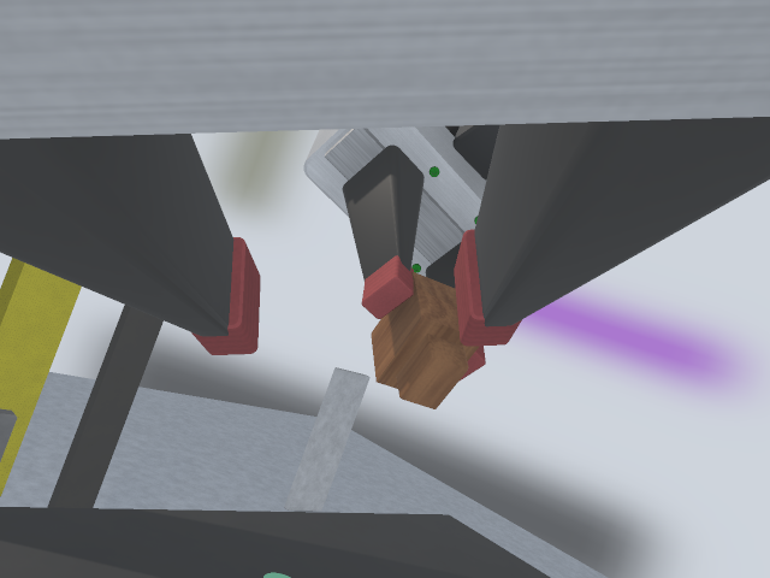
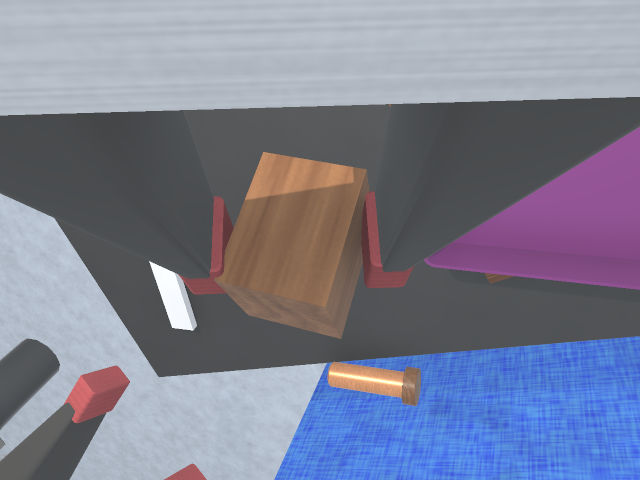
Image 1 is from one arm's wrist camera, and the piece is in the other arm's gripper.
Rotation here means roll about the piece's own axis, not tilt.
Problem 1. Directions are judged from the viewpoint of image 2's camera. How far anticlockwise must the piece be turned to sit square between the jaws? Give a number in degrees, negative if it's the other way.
19
